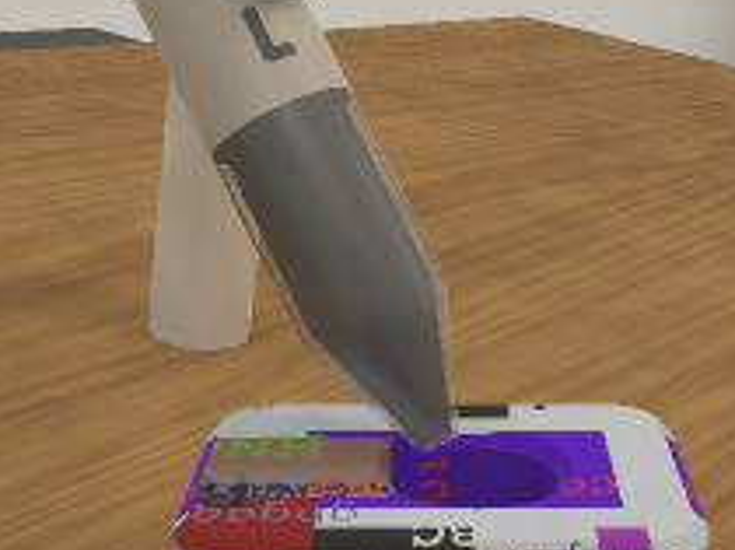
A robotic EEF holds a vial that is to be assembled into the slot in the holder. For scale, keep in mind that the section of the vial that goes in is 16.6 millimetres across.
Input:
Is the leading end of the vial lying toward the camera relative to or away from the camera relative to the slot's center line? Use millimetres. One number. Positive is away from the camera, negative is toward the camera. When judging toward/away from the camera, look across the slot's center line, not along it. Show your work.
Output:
Tip at [439, 444], slot at [475, 466]
Gap along the axis ≈ 1.3 mm
Pushed straight in, it lands at [439, 456]
Its miss has a component of 10.2 px away from the camera
Scale that way ≈ 3.82 px/mm
Offset = 10.2 / 3.82 = 2.7 mm
Answer: +2.7
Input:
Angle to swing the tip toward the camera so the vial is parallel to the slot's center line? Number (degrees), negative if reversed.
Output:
-23
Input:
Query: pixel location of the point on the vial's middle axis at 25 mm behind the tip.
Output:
[334, 232]
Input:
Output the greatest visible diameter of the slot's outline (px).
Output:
166
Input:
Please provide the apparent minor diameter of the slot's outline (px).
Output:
67
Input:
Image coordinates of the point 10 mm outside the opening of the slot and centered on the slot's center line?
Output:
[475, 375]
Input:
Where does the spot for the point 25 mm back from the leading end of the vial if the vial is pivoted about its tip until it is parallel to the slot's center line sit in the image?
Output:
[439, 211]
